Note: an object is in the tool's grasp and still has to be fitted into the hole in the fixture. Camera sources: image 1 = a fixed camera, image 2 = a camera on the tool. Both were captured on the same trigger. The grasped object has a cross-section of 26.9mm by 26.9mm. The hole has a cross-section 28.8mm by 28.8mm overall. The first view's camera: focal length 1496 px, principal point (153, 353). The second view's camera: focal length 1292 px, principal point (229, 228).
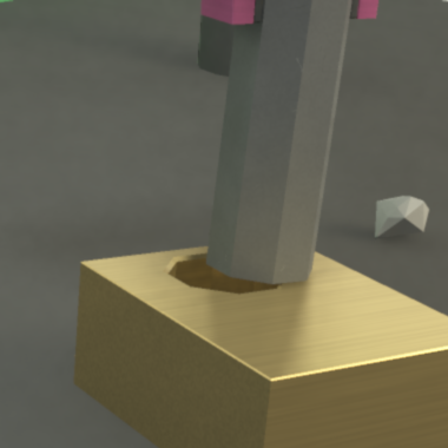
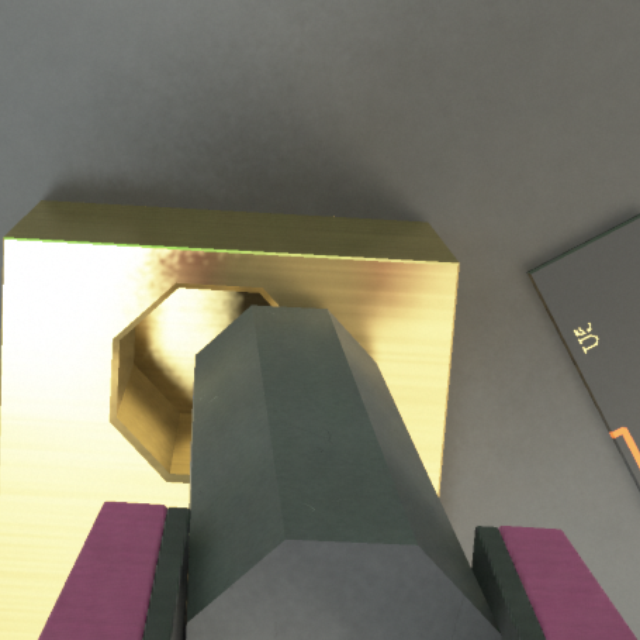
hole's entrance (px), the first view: (225, 272)
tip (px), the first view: (259, 266)
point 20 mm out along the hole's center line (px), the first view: (232, 198)
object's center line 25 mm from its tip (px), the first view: (271, 174)
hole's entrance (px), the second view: (213, 386)
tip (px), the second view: (283, 395)
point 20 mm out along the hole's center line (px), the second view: (209, 431)
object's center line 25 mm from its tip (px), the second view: (295, 454)
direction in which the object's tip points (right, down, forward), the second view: [-0.02, -0.18, 0.98]
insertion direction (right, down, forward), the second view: [0.02, -0.18, 0.98]
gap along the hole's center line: 0.6 mm
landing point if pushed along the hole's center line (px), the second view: (283, 394)
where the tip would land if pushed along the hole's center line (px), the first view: (259, 268)
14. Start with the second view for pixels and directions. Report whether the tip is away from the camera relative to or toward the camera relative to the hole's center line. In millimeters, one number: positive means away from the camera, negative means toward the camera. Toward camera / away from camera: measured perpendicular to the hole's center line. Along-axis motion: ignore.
1.1
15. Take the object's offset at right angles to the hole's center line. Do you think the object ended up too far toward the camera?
No
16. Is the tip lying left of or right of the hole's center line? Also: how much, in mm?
10.4 mm right
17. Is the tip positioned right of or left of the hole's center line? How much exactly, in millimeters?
10.4 mm right
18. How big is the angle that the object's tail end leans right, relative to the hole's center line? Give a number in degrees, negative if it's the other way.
2
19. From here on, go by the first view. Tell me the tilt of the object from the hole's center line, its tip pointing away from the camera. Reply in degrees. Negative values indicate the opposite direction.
-1
